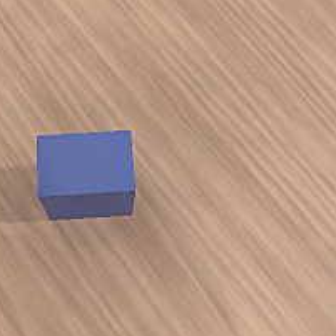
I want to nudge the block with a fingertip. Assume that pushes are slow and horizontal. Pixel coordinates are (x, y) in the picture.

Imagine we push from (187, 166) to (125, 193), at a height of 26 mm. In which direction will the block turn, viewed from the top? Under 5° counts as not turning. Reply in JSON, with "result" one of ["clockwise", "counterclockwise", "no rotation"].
{"result": "clockwise"}

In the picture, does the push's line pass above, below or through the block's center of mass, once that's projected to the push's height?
Below it

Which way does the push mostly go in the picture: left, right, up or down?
left
